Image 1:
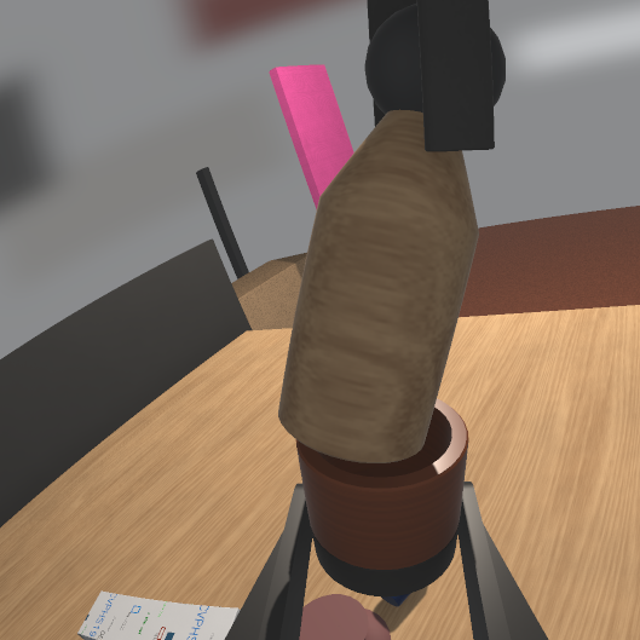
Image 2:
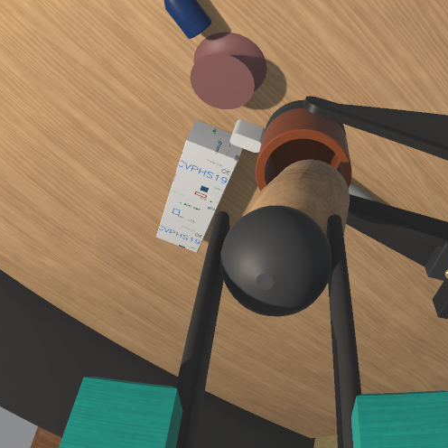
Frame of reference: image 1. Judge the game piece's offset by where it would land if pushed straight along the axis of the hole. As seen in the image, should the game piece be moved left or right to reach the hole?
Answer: Right
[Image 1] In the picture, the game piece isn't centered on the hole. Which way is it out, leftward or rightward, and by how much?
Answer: Leftward, 5.1 mm
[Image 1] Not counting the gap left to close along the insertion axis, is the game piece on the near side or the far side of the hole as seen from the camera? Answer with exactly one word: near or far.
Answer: near
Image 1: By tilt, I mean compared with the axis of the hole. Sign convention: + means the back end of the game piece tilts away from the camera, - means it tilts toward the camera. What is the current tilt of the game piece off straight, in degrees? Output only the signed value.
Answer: +11
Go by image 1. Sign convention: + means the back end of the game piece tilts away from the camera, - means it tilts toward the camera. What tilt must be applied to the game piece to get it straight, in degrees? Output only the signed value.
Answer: -11
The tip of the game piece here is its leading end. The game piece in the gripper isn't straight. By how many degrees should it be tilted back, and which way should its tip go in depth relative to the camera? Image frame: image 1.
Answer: 11°, tip away from the camera
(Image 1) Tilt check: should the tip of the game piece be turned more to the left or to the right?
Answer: right
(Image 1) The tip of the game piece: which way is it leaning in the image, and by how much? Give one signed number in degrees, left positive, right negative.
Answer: 14°
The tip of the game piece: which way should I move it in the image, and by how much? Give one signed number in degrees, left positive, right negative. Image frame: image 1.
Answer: -14°
